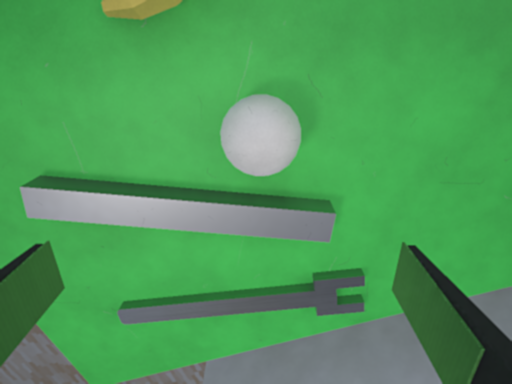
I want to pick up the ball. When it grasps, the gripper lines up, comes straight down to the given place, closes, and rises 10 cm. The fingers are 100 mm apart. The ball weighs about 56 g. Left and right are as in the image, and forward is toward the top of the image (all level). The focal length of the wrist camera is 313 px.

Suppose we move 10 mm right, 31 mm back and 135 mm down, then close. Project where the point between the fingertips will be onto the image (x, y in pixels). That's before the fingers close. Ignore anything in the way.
[260, 183]

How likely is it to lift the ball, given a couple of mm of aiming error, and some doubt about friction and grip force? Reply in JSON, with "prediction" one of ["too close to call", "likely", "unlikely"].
{"prediction": "unlikely"}

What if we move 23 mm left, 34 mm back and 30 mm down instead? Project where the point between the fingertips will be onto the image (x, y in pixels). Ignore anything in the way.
[182, 286]

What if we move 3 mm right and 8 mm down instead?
[237, 249]

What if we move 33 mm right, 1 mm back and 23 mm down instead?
[324, 230]

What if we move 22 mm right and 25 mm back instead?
[296, 328]
